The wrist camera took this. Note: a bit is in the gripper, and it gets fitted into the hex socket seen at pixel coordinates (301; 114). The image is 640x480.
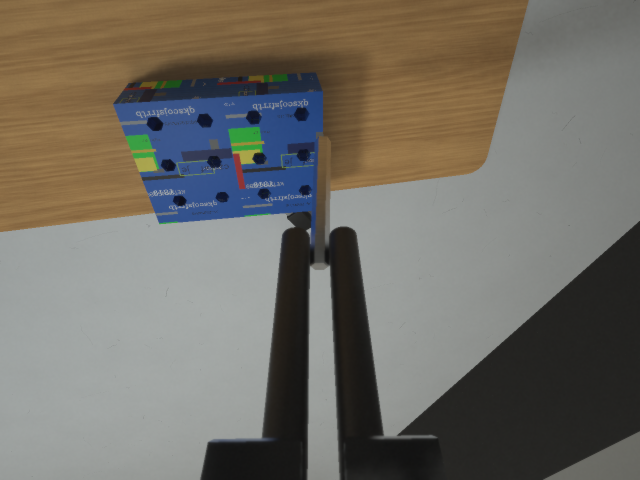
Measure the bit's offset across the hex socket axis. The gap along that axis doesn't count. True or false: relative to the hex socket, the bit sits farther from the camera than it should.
True
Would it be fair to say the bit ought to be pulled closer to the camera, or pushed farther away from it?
pulled
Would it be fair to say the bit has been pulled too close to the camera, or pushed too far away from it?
pushed
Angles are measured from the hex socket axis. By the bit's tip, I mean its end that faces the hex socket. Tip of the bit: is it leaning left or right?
Right.
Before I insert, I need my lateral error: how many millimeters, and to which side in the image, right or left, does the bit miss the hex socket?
8 mm, right
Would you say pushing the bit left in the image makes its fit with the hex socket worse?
No
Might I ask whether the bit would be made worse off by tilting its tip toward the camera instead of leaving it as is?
Yes
